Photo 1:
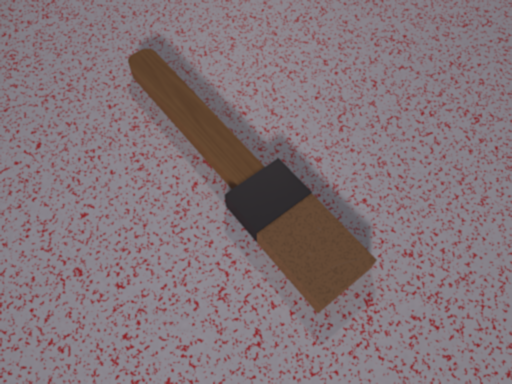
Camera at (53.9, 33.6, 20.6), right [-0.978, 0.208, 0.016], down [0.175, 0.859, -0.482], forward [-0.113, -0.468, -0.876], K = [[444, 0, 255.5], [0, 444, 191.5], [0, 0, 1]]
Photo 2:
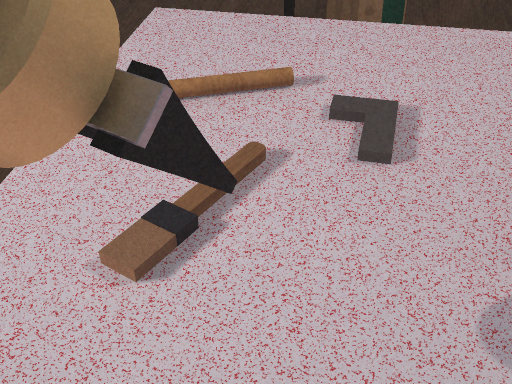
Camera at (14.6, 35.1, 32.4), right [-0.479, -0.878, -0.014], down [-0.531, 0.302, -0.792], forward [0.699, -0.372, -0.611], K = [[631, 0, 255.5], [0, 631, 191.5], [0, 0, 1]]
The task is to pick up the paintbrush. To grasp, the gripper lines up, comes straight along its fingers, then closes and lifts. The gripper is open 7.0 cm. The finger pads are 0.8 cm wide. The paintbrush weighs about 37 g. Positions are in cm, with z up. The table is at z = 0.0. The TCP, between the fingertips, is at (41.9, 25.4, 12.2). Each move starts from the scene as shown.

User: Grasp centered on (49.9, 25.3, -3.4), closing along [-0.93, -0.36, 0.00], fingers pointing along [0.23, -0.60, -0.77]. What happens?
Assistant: A finger hits the table on the way in.

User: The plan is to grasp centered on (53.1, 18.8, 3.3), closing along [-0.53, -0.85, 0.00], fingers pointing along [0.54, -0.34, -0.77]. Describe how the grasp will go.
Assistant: The fingers miss it, and close on air.

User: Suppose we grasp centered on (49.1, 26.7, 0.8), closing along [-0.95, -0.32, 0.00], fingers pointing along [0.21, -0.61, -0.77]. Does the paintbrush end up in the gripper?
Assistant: Yes.

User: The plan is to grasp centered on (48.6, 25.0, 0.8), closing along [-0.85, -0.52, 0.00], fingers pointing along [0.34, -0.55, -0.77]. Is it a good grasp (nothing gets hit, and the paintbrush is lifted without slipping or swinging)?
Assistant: Yes.

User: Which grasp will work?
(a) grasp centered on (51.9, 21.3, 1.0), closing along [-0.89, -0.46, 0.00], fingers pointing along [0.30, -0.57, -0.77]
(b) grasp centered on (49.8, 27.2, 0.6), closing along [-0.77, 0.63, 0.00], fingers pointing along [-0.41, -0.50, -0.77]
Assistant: (a)

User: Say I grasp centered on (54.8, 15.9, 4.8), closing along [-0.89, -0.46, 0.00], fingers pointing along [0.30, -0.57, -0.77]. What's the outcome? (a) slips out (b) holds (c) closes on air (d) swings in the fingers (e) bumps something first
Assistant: c
